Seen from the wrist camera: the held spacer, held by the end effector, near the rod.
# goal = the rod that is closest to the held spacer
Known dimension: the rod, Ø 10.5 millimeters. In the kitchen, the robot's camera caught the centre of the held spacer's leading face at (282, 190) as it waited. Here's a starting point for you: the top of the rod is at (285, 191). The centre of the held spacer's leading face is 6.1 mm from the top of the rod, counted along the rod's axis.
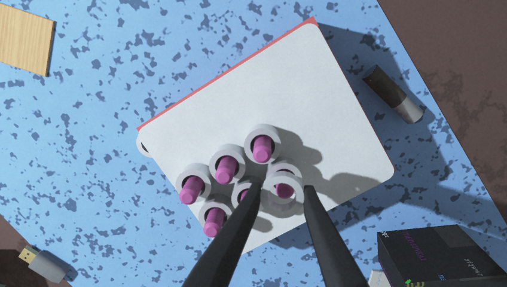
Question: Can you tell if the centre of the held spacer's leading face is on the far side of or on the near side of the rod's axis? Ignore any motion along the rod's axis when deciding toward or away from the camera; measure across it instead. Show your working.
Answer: Leading end at (282, 190), rod at (285, 191)
Gap along the axis ≈ 6.1 mm
Pushed straight on, it lands at (281, 186)
Its miss has a component of 5.7 px to the near side
Scale that way ≈ 1.6 px/mm
Offset = 5.7 / 1.6 = 3.6 mm
So: near side
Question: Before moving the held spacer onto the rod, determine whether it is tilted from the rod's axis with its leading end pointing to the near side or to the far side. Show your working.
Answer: Leading end at (282, 190)
10 mm back along its center line: (282, 195)
If it were straight, that would be at (282, 198)
The difference has a component of 2.9 px to the near side
At about 1.73 px/mm, that's 2.9 / 1.73 = 1.7 mm
Its tail end leans asin(1.7 / 10) = 10° that way, so its leading end points to the far side
So: far side
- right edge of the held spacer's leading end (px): (302, 189)
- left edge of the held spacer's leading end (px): (262, 192)
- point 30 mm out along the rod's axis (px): (287, 217)
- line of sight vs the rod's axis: 25°
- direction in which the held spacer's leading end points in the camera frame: [0.09, -0.13, 0.99]
